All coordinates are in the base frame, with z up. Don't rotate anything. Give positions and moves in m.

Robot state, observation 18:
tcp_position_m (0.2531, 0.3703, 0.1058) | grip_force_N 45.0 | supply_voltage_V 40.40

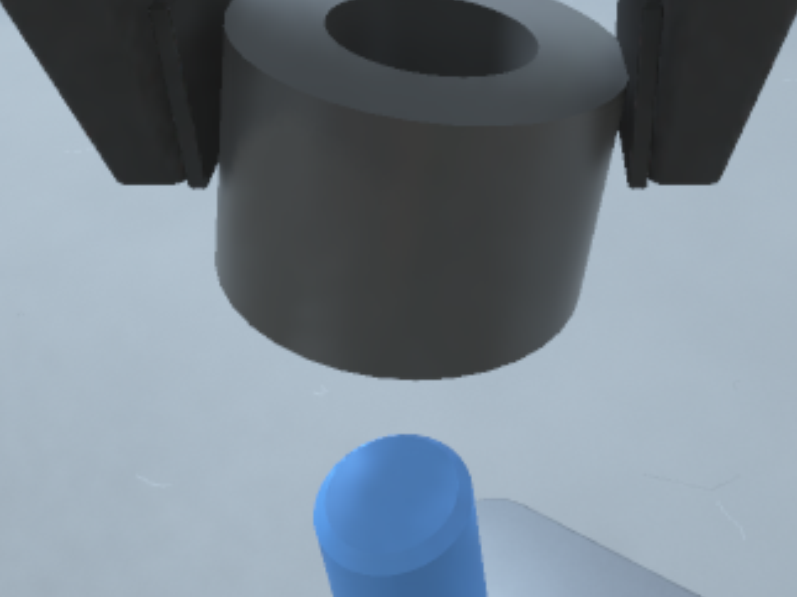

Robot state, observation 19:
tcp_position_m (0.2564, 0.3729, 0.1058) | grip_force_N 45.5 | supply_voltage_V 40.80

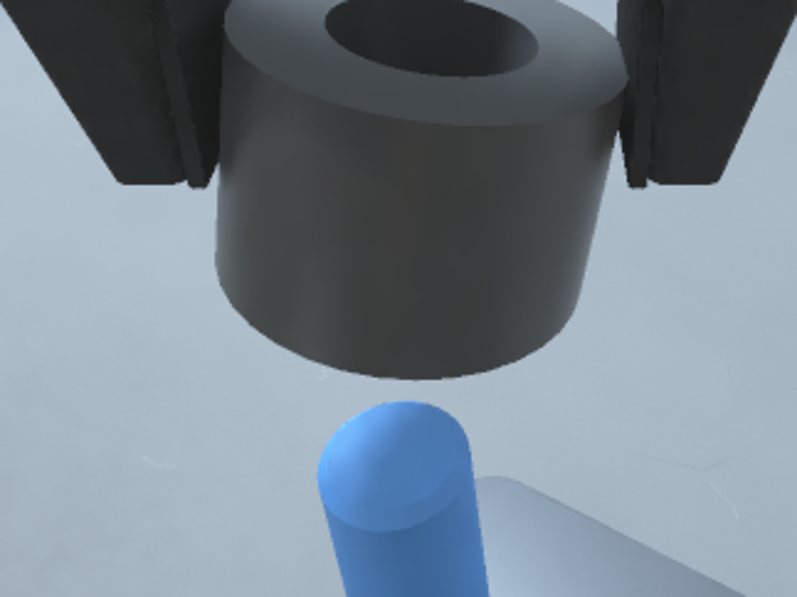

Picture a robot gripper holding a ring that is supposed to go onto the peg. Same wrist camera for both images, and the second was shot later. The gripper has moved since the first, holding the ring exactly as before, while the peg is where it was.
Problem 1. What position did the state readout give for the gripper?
(0.2564, 0.3729, 0.1058)

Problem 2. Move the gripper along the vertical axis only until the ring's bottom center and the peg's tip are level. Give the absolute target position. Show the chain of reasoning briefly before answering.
Now at (0.2564, 0.3729, 0.1058)
Move by (0.0000, 0.0000, -0.0203)
x: 0.2564 + 0.0000 = 0.2564
y: 0.3729 + 0.0000 = 0.3729
z: 0.1058 - 0.0203 = 0.0855
So: (0.2564, 0.3729, 0.0855)

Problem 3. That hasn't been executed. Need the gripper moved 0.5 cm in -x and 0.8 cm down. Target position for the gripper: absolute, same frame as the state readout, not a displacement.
(0.2514, 0.3729, 0.0978)

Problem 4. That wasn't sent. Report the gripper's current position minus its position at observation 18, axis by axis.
(0.0033, 0.0026, 0.0000)
